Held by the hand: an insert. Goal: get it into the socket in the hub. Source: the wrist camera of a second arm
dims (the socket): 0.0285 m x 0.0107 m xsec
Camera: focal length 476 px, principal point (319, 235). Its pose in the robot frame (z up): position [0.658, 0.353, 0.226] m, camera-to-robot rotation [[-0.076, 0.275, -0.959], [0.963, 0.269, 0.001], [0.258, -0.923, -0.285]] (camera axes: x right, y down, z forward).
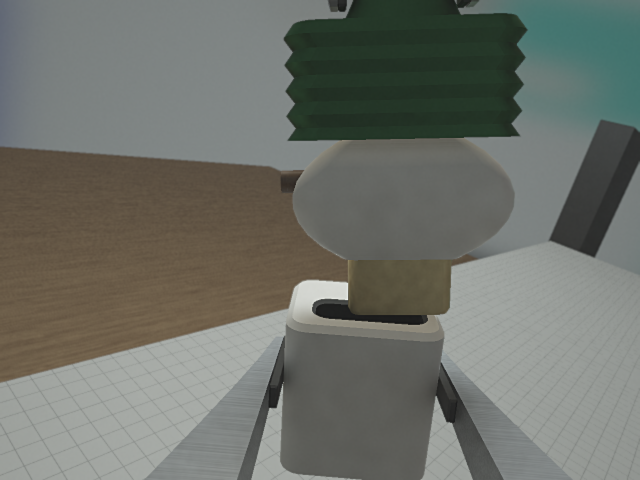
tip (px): (398, 309)
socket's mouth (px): (369, 311)
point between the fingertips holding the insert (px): (402, 6)
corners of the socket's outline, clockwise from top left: (317, 299), (419, 306), (426, 324), (314, 315)
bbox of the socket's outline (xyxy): [314, 299, 426, 324]
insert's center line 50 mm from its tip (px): (400, 114)
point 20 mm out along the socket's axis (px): (376, 239)
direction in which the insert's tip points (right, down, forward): [0.02, 0.98, 0.21]
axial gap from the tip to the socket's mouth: 1.4 mm
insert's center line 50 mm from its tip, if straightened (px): (420, 114)
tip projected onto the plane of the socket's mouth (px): (397, 313)

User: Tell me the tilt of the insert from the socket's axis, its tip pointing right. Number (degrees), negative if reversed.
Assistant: +5.2

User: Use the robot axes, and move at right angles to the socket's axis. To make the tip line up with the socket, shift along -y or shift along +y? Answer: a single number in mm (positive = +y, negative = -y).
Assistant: -7.3

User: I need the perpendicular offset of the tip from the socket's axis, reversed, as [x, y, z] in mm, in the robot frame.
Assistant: [-0.2, -7.3, -1.5]

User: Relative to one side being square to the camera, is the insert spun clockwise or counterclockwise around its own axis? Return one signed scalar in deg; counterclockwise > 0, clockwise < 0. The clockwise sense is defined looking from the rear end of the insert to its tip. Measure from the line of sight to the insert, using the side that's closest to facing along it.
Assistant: +6.8

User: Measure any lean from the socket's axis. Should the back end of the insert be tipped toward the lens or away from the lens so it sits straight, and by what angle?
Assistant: Toward the lens, 3.4°

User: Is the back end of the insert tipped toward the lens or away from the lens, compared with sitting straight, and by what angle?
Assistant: Away from the lens, 3.4°
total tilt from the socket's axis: 6.2 deg
